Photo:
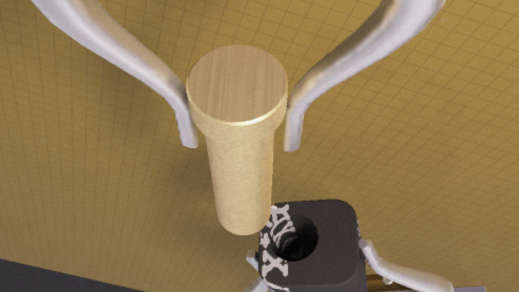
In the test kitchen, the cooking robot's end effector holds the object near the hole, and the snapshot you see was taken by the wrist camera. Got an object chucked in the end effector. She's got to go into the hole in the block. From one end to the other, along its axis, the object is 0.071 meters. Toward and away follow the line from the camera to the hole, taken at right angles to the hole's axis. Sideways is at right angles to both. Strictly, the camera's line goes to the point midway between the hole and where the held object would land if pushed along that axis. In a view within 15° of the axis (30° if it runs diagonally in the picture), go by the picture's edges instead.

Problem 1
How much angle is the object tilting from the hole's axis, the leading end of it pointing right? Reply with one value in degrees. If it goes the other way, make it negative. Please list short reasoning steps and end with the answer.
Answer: Leading end at (243, 210)
50 mm back along its center line: (239, 130)
If it were straight, that would be at (195, 126)
The difference has a component of 37.8 px right
At about 3.81 px/mm, that's 37.8 / 3.81 = 9.9 mm
Its tail end leans asin(9.9 / 50) = 11° that way, so its leading end points left
Answer: -11

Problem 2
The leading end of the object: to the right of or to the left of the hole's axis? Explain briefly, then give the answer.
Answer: Leading end at (243, 210), hole at (293, 237)
Gap along the axis ≈ 23.5 mm
Pushed straight in, it lands at (260, 237)
Its miss has a component of 29.7 px left
Scale that way ≈ 2.72 px/mm
Offset = 29.7 / 2.72 = 10.9 mm
Answer: left

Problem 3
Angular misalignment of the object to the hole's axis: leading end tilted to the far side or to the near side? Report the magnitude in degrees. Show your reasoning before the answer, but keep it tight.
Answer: Leading end at (243, 210)
50 mm back along its center line: (239, 130)
If it were straight, that would be at (195, 126)
The difference has a component of 20.2 px to the near side
At about 2.95 px/mm, that's 20.2 / 2.95 = 6.8 mm
Its tail end leans asin(6.8 / 50) = 8° that way, so its leading end points to the far side
Answer: 8 degrees to the far side

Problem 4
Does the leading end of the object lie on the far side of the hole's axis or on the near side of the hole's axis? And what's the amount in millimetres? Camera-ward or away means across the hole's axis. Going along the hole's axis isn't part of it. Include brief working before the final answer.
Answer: Leading end at (243, 210), hole at (293, 237)
Gap along the axis ≈ 23.5 mm
Pushed straight in, it lands at (260, 237)
Its miss has a component of 15.4 px to the far side
Scale that way ≈ 2.49 px/mm
Offset = 15.4 / 2.49 = 6.2 mm
Answer: 6.2 mm to the far side

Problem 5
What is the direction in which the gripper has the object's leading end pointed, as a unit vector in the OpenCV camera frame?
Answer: [0.02, 0.55, 0.84]

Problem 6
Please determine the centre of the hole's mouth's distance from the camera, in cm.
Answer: 20.4 cm

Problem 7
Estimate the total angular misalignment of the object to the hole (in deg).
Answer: 14
